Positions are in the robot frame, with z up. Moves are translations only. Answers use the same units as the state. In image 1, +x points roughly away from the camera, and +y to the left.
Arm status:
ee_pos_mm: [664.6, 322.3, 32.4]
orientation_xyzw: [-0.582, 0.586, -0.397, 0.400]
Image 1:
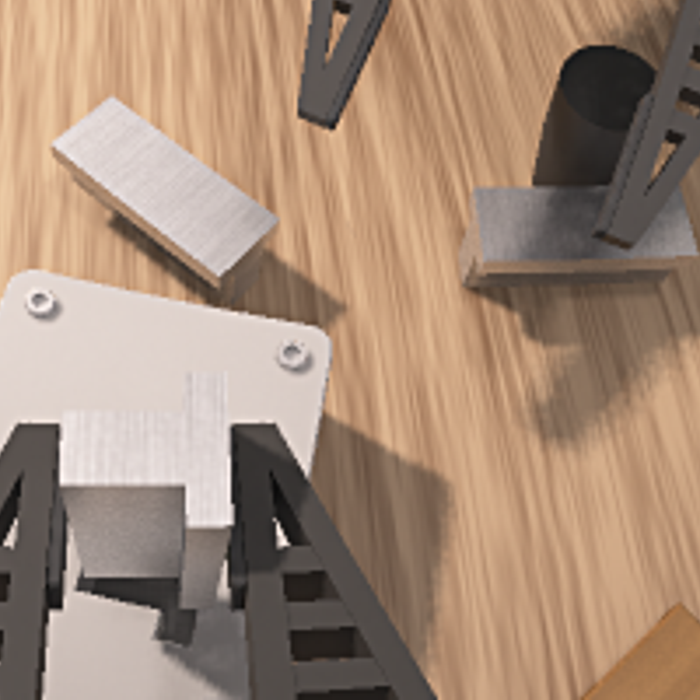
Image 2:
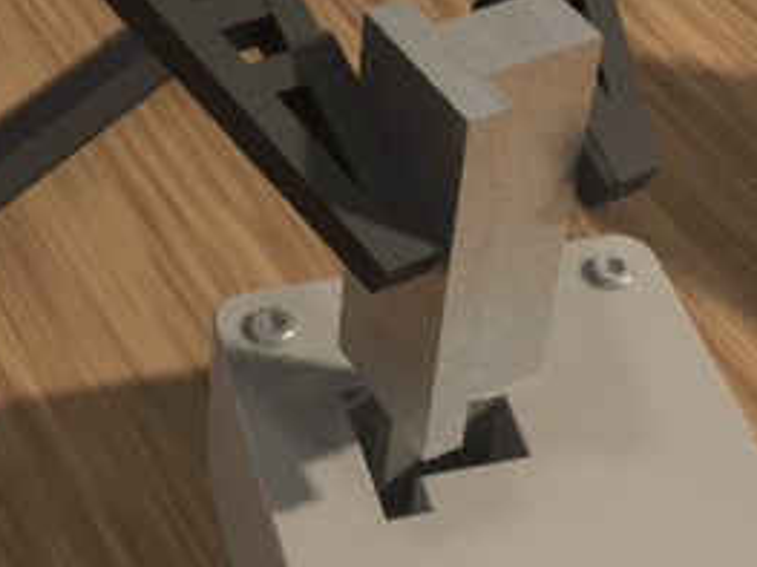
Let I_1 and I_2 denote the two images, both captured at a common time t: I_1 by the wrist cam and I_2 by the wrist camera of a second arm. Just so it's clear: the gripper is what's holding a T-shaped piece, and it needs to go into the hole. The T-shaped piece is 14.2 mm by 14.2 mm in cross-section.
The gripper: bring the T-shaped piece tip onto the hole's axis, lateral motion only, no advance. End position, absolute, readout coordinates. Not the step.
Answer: [663.9, 323.0, 32.4]
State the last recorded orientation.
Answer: [-0.582, 0.586, -0.397, 0.400]
